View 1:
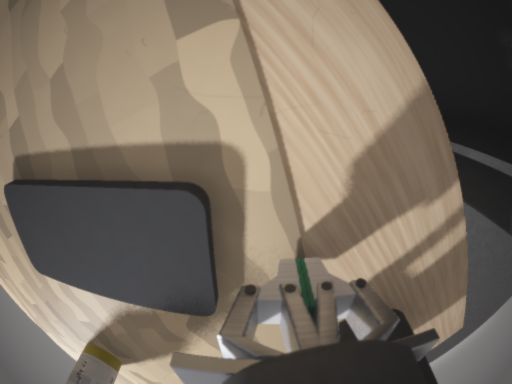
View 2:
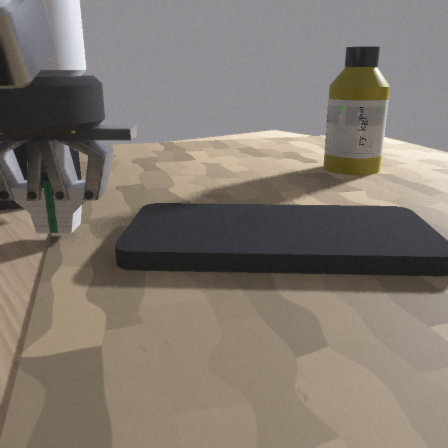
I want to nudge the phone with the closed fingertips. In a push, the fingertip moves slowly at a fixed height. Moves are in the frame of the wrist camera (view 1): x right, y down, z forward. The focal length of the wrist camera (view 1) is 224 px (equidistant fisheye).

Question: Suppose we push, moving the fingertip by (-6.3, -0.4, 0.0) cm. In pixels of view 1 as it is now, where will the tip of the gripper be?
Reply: (170, 261)

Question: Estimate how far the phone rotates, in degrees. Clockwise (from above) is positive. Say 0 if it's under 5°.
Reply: 0

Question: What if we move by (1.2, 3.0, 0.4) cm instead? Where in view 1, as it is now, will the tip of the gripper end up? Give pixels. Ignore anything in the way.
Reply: (315, 317)
